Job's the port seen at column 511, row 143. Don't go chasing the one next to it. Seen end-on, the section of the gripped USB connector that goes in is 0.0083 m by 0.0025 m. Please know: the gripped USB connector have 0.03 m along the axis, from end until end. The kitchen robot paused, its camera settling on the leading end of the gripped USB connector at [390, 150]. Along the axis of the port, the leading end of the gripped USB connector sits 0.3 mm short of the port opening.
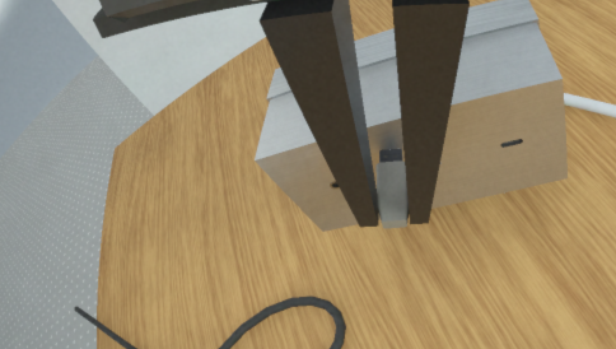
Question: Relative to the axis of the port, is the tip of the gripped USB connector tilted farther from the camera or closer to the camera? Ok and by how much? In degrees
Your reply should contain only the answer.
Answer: closer, 4.1°
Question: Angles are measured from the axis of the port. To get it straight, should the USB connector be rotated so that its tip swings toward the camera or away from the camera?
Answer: Away from the camera
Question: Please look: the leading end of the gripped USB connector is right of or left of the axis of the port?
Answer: left
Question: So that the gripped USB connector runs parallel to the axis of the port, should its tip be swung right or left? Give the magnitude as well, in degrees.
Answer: right, 0.9°
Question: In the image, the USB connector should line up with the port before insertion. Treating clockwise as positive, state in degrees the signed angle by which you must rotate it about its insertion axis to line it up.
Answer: -16.0°
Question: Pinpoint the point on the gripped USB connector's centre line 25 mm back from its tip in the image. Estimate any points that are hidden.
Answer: [393, 211]
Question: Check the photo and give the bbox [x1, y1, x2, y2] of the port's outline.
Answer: [500, 139, 523, 147]
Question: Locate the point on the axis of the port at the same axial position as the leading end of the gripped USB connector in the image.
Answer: [511, 143]
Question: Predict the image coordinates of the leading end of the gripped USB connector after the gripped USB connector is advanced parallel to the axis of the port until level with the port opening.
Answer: [390, 150]
